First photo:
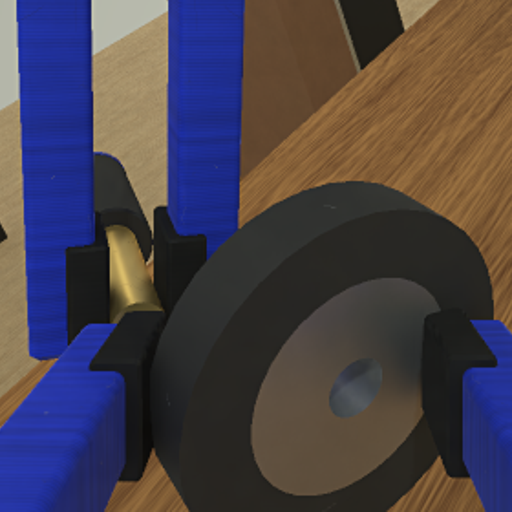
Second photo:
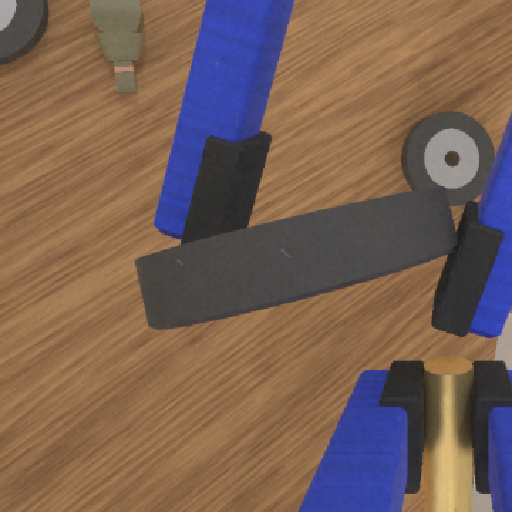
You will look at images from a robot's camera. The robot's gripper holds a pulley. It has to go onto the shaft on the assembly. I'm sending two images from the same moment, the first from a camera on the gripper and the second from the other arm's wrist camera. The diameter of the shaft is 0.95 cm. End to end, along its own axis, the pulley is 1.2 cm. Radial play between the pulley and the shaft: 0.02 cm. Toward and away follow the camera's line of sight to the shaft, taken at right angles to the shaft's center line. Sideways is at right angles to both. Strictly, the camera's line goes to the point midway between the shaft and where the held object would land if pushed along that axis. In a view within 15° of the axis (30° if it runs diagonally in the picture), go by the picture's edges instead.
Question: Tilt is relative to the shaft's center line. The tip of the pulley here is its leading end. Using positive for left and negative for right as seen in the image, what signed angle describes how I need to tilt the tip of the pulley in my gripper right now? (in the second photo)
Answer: 12.9°

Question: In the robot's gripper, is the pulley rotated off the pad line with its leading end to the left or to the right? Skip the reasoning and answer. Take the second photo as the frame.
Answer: right

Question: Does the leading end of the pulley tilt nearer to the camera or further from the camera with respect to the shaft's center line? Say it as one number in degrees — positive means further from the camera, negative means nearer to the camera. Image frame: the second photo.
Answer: -9.8

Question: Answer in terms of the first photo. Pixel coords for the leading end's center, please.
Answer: [312, 344]

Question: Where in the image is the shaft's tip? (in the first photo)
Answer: [139, 328]

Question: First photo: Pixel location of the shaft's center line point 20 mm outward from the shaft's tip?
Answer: [157, 388]

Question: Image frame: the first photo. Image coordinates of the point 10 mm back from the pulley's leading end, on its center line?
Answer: [348, 380]

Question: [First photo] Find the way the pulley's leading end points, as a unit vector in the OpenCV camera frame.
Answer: [-0.54, -0.26, 0.80]

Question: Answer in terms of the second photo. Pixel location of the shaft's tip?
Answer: [448, 365]

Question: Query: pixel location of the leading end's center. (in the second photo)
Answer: [314, 284]

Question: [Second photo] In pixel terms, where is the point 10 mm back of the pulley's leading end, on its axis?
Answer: [302, 232]

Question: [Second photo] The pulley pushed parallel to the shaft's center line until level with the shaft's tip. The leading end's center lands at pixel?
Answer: [316, 367]

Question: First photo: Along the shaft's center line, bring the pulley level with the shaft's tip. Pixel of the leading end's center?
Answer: [281, 303]
